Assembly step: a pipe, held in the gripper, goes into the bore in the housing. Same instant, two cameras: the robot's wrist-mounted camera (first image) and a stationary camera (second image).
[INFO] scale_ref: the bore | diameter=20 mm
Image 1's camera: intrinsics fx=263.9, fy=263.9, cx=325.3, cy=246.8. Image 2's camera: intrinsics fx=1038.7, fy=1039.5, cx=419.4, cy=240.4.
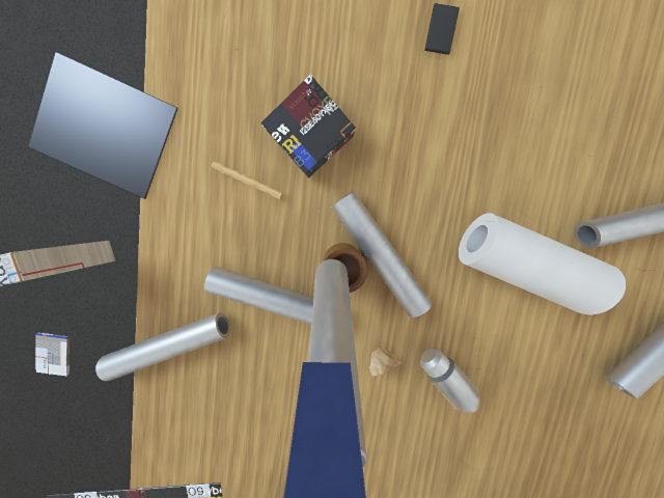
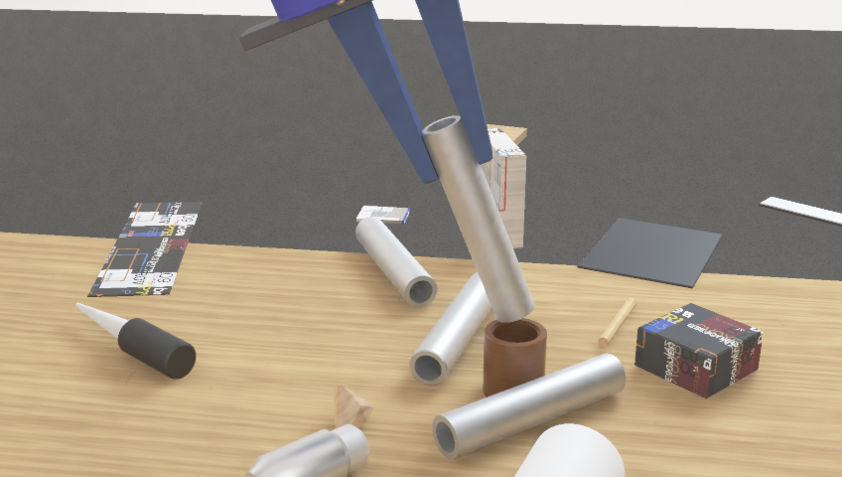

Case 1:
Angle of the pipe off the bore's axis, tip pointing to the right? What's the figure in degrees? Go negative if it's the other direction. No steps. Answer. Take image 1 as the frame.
0
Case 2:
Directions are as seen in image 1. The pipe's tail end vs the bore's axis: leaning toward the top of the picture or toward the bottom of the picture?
down
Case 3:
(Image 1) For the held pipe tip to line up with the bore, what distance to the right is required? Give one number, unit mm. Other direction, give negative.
8
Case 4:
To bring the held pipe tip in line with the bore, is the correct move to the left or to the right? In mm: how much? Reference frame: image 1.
8 mm right
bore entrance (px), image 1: (344, 271)
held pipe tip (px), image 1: (331, 272)
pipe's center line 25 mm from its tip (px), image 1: (331, 300)
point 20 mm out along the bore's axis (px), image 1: (346, 279)
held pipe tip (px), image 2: (515, 311)
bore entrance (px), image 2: (515, 330)
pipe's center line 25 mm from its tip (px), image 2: (496, 264)
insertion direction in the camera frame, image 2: [0.00, 0.93, 0.38]
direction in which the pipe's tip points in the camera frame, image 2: [0.37, 0.86, 0.35]
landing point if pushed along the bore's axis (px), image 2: (515, 322)
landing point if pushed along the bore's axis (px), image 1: (331, 270)
